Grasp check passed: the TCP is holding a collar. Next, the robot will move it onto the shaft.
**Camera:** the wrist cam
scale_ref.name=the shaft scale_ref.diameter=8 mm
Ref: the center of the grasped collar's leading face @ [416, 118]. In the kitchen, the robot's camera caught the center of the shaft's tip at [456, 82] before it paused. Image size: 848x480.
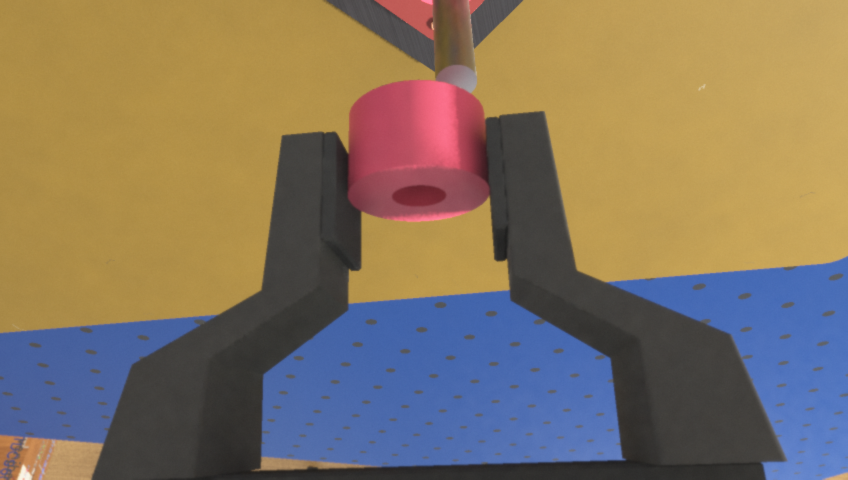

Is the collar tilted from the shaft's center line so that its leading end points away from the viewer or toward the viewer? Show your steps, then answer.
If it were straight, the collar would be seen about 42° from end-on
It's seen about 59° from end-on
Its tail end leans 59 - 42 = 17° away from the viewer, so its leading end points toward the viewer
Answer: Toward
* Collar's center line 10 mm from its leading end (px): [418, 168]
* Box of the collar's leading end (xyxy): [348, 78, 483, 149]
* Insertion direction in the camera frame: [-0.01, -0.81, 0.59]
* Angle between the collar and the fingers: 0 deg

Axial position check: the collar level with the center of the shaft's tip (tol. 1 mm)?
No
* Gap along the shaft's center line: 10.2 mm
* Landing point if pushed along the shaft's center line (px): [416, 81]
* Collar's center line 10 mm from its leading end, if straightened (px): [417, 158]
